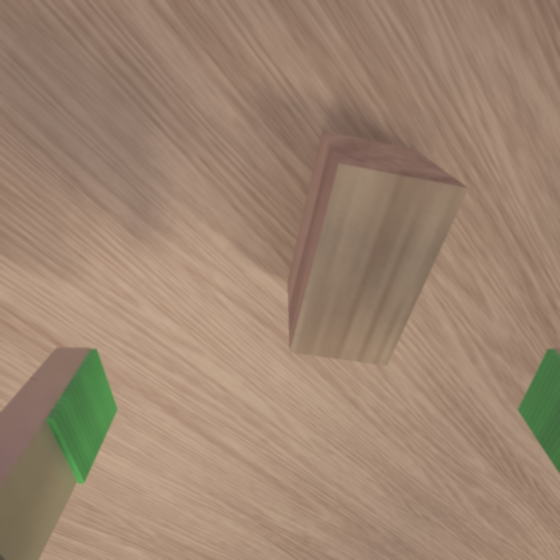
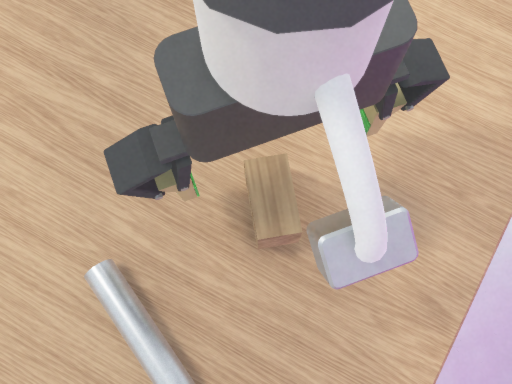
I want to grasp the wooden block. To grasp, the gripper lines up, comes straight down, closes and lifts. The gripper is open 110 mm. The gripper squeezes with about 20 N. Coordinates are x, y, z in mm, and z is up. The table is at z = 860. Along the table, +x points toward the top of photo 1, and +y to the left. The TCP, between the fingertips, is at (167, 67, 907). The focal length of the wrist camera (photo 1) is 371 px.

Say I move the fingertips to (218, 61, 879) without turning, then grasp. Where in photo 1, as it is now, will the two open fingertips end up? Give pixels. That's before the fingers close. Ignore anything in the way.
(126, 153) and (559, 153)

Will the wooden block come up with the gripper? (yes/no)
yes
